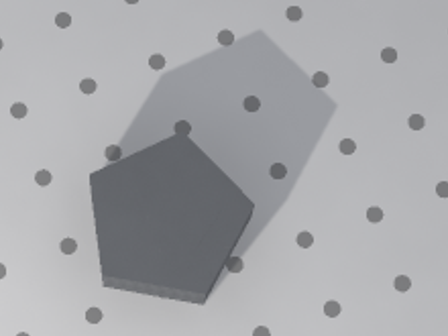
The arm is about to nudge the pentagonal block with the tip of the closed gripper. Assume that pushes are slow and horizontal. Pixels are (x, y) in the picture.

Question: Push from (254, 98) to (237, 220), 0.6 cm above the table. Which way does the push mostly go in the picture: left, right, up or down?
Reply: down

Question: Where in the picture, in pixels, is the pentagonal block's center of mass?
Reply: (166, 221)

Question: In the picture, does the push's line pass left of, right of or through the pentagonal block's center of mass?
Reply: Right of it

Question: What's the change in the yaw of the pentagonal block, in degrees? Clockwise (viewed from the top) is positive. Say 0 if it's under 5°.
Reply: 25
